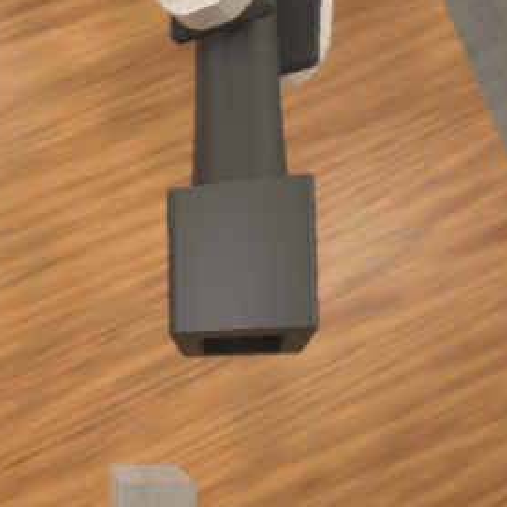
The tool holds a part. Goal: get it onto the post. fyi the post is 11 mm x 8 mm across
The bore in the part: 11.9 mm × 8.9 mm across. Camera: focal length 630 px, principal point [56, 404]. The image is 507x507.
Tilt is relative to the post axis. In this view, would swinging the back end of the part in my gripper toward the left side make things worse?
Yes
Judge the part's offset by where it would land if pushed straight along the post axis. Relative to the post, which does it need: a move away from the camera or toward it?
toward
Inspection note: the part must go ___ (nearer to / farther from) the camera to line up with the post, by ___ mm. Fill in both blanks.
Nearer to, 3.0 mm
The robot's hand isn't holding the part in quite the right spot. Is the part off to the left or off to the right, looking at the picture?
It's off to the right.
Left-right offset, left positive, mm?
-9.9 mm
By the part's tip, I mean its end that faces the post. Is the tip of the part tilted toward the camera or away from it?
toward
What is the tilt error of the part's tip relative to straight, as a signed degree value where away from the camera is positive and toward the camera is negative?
-8°
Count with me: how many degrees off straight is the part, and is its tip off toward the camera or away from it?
8 degrees, toward the camera.
